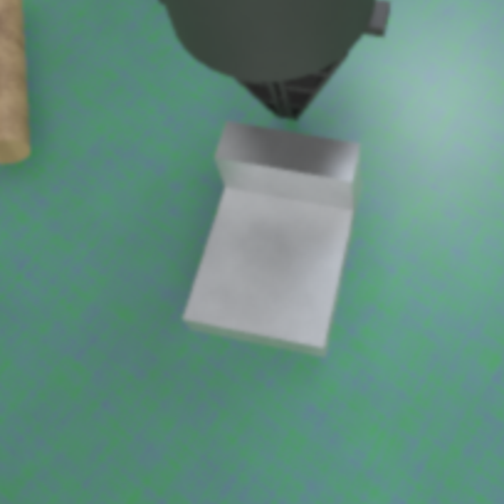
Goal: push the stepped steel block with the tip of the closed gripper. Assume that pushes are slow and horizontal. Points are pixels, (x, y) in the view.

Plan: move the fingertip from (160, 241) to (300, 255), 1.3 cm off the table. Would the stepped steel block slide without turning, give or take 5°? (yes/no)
no
